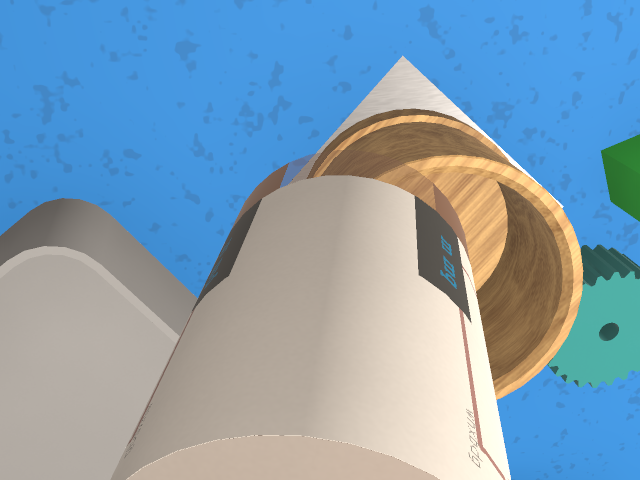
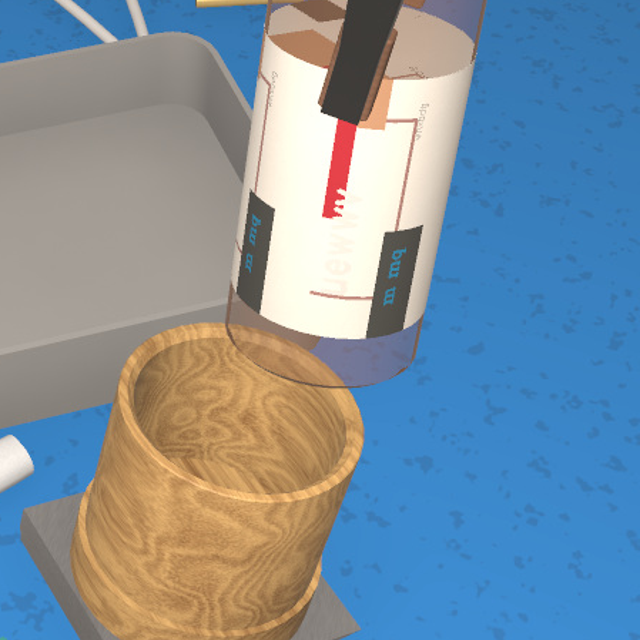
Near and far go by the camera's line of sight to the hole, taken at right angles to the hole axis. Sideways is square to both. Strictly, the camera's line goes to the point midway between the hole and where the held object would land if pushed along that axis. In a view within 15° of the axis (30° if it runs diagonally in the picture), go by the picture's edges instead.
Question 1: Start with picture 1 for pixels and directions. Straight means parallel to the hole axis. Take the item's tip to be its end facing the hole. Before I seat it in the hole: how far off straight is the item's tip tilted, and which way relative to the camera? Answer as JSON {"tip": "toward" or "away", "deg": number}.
{"tip": "toward", "deg": 5}
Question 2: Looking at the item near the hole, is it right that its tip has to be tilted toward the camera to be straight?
No
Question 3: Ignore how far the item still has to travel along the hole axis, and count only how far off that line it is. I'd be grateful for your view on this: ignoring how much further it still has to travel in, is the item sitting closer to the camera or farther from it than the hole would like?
closer
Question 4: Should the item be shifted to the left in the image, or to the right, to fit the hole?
It should be shifted to the right.
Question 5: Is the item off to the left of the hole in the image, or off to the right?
It's off to the left.
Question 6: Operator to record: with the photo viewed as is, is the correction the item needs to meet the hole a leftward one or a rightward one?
Rightward
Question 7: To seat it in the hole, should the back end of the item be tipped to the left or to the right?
right
